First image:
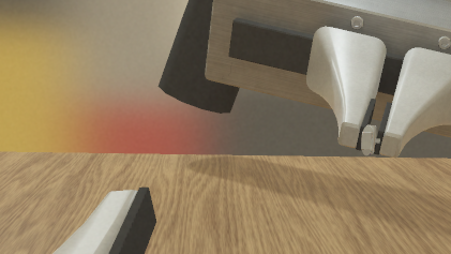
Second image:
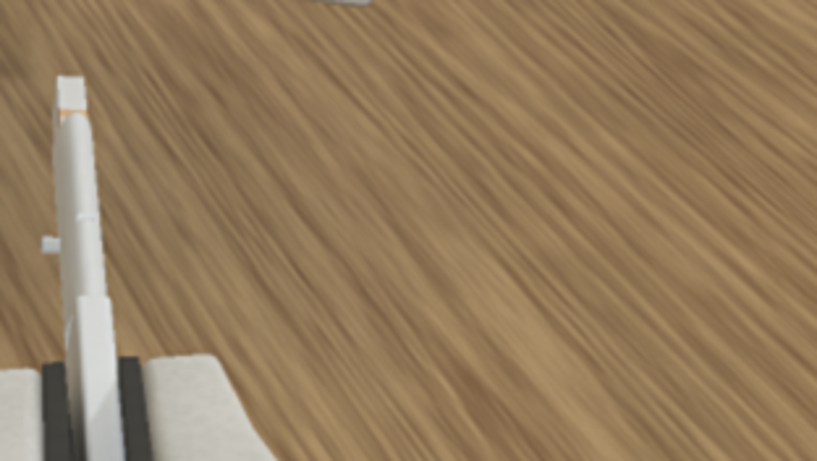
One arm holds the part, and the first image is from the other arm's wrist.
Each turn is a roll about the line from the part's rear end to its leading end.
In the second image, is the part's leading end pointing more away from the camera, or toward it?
away
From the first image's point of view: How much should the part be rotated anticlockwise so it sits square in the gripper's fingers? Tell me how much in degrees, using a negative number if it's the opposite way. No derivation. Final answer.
-10
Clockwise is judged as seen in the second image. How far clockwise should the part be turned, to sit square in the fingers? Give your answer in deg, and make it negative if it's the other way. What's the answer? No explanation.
-10
